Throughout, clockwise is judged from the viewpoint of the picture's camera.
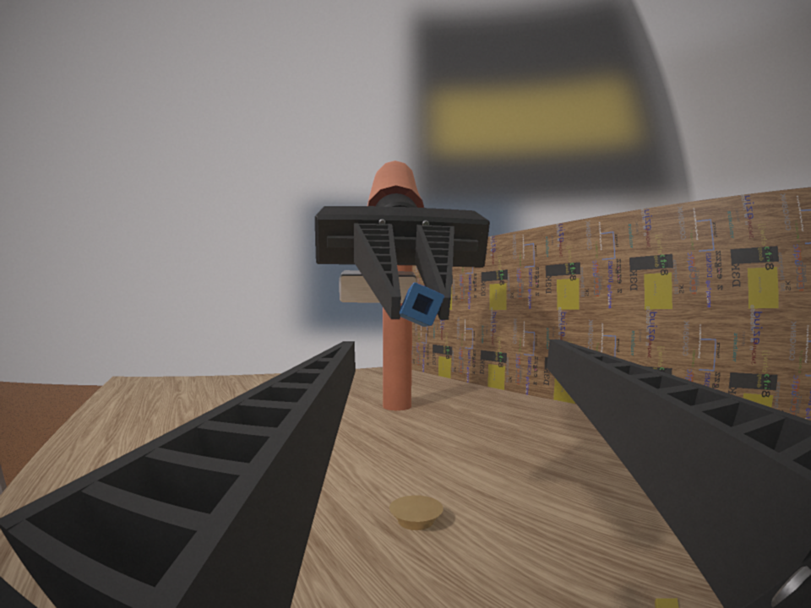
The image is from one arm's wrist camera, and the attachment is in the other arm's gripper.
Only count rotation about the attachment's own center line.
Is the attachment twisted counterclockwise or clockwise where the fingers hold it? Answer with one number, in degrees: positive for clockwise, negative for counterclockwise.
23
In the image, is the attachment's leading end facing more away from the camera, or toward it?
Toward
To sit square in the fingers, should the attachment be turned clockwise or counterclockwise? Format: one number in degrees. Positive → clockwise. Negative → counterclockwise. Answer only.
-23
